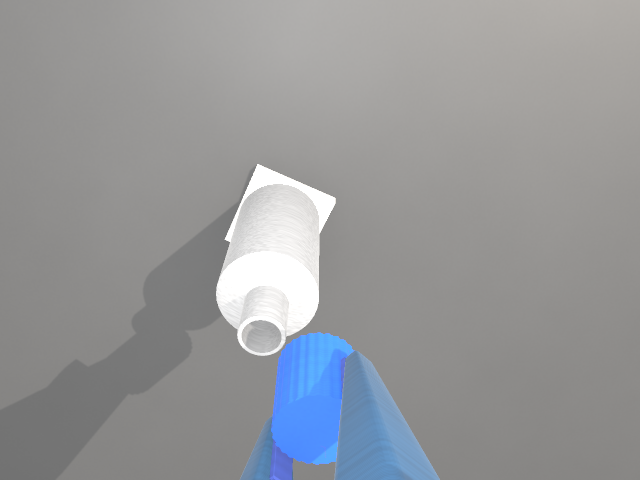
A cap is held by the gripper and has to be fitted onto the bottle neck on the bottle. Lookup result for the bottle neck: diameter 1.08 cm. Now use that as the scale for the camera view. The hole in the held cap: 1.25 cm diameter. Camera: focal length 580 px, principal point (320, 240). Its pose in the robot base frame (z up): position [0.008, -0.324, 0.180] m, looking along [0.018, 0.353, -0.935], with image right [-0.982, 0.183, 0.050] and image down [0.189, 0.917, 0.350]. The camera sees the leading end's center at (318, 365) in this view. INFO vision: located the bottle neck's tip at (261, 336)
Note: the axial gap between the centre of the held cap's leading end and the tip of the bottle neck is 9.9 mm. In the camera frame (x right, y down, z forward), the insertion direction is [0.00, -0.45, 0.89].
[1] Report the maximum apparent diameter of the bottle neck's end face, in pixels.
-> 49 px

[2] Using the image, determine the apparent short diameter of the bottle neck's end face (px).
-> 40 px

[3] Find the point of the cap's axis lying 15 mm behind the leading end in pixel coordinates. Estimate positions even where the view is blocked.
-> (318, 419)

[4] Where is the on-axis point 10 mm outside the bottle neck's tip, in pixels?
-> (257, 366)

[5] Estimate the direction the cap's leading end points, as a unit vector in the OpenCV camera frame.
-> [0.00, -0.45, 0.89]

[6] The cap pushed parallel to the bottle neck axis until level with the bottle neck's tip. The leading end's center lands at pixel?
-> (318, 336)

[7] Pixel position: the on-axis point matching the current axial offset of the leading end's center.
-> (257, 366)

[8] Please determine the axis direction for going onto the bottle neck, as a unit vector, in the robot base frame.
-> [-0.07, -0.10, -0.99]

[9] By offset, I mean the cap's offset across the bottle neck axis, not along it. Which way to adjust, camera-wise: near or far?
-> Far.

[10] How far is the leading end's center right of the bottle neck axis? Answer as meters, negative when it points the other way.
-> 0.0125

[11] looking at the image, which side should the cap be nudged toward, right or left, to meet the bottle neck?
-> left

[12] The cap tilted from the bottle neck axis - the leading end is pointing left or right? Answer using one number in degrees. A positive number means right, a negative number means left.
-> 0.0

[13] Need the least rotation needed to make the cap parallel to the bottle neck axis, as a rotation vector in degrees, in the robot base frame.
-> [0, 0, 0]
